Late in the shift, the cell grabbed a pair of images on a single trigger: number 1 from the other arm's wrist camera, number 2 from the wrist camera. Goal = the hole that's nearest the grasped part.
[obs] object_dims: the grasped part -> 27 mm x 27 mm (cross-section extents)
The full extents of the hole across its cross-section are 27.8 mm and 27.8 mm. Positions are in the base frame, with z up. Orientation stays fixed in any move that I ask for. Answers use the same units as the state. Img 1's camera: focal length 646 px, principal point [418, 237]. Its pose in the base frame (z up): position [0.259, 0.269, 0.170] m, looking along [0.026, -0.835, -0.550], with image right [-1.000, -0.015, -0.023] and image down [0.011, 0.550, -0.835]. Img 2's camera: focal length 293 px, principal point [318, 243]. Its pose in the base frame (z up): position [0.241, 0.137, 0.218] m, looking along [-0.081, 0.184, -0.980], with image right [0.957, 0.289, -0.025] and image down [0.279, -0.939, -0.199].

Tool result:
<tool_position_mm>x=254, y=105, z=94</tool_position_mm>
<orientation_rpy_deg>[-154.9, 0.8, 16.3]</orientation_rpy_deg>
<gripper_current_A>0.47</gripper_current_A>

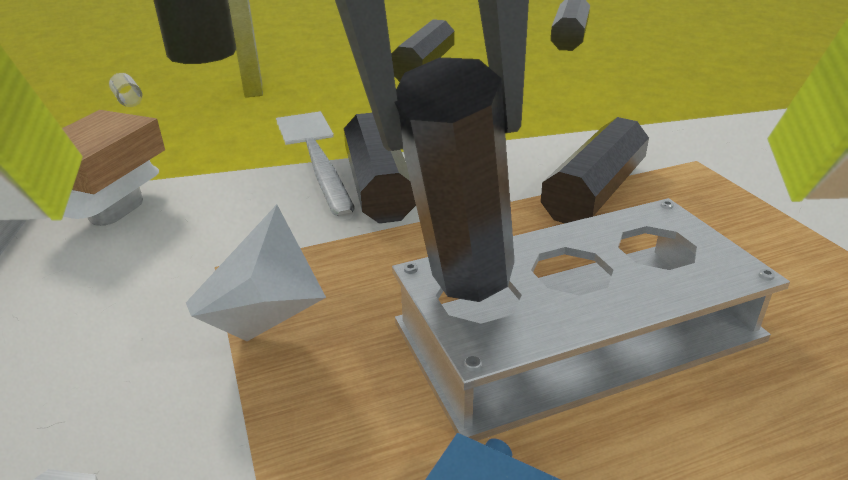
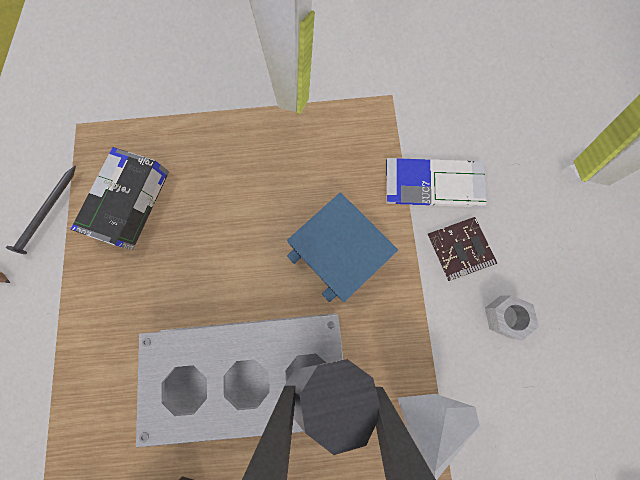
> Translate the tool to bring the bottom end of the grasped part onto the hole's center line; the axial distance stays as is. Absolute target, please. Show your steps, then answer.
Now at x=254, y=105, z=94
Move by x=-2, y=5, z=0
x: 254 - 2 = 252
y: 105 + 5 = 110
z: 94 + 0 = 94
=> x=252, y=110, z=94
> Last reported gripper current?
0.47 A
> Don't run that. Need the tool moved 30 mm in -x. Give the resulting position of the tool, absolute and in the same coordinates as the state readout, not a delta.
x=224, y=105, z=94
